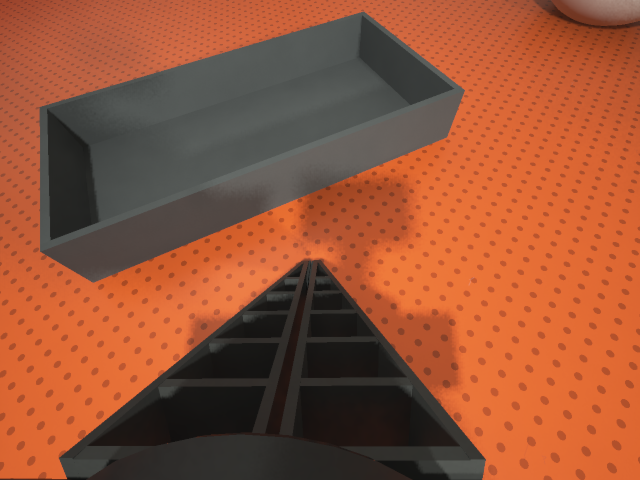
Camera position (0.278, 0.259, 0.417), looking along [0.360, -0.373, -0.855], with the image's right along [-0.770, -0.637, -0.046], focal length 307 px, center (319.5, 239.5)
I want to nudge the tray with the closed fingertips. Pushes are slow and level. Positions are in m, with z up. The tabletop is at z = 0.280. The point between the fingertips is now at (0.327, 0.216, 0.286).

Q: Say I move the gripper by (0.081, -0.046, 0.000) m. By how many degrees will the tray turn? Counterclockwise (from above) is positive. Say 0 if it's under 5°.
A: 0
